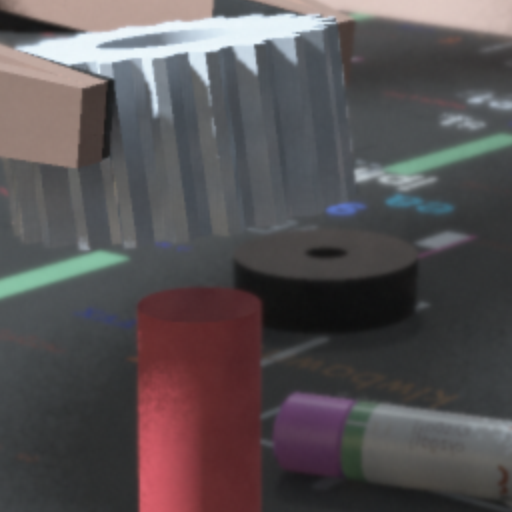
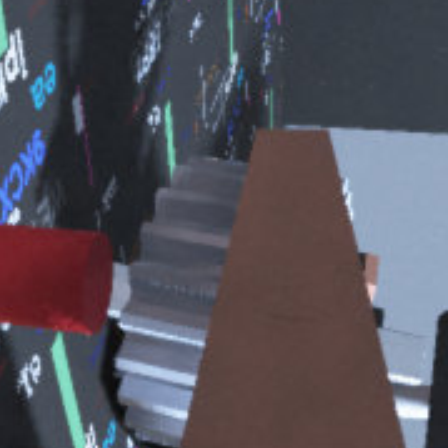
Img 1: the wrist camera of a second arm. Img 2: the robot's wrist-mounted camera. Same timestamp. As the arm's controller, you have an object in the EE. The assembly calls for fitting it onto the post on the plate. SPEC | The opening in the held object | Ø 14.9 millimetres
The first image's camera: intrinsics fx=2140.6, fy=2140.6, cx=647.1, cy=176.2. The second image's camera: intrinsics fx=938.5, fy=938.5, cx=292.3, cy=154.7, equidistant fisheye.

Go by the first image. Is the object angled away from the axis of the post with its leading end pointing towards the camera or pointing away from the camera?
Towards

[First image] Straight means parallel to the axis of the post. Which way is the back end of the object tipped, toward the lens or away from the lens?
Away from the lens

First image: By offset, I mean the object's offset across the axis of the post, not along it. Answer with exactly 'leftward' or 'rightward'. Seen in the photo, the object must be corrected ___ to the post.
rightward

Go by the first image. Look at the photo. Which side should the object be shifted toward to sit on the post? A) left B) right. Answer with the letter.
B

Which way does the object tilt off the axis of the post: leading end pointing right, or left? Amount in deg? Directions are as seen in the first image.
Right, 6.9 degrees
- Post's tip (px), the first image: (199, 304)
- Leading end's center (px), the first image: (188, 209)
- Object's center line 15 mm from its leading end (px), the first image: (170, 76)
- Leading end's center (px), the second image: (174, 298)
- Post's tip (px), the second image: (98, 283)
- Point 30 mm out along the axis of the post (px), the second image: (324, 302)
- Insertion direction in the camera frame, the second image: [-0.99, -0.06, 0.11]
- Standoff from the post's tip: 10.8 mm
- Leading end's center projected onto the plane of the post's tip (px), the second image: (95, 290)
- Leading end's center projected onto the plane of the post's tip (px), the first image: (189, 302)
